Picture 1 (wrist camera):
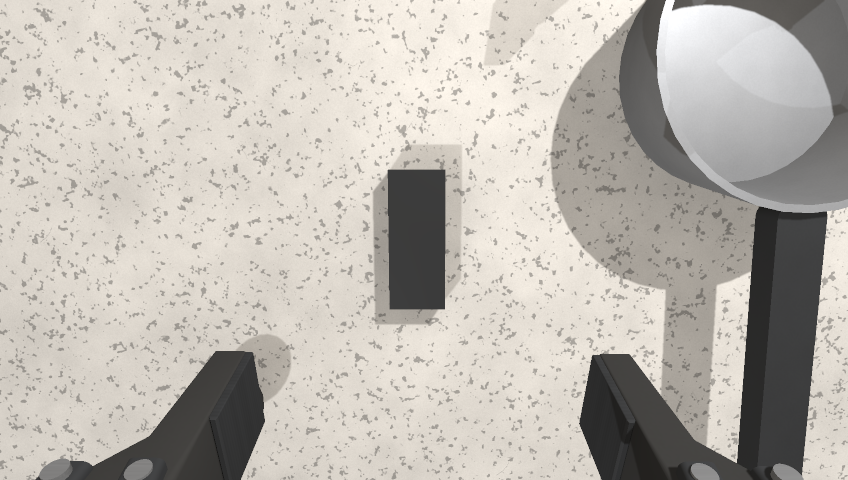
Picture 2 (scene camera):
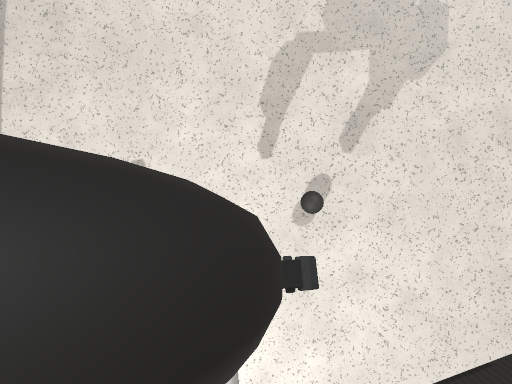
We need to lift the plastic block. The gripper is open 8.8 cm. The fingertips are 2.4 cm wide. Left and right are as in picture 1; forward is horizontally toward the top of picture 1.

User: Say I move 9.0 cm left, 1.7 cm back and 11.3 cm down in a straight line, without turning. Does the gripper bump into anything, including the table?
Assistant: No.
